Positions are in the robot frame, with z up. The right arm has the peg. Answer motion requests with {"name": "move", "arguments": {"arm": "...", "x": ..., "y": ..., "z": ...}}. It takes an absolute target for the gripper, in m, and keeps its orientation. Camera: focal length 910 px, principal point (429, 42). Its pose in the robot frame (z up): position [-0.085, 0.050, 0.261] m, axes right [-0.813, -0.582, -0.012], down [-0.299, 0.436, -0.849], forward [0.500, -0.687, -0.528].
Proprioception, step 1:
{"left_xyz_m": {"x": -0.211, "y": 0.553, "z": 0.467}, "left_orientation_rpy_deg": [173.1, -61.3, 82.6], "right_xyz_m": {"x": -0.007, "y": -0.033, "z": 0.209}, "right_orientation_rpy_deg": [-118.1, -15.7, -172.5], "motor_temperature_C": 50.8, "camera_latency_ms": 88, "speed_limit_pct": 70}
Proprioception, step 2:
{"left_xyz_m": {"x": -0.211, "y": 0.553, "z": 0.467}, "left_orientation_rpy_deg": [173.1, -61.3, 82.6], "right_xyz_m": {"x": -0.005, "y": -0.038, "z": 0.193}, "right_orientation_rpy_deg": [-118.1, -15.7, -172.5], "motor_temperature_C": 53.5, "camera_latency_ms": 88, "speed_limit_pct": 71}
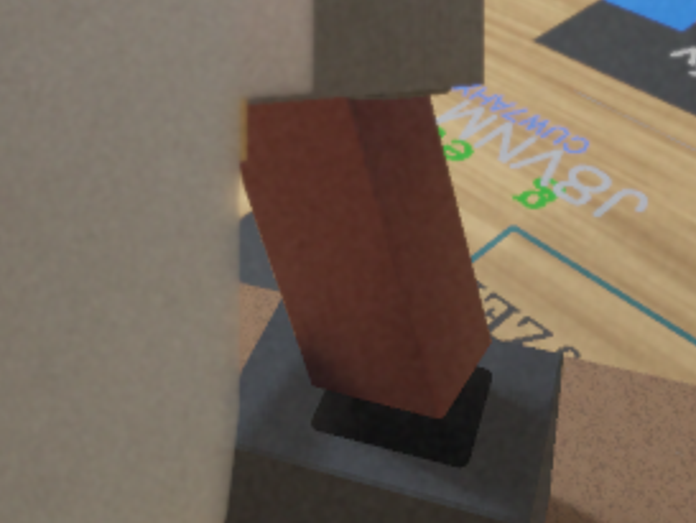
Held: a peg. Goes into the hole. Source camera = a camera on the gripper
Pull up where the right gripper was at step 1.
{"x": -0.007, "y": -0.033, "z": 0.209}

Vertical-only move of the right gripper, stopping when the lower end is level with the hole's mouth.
{"name": "move", "arguments": {"arm": "right", "x": -0.005, "y": -0.038, "z": 0.183}}
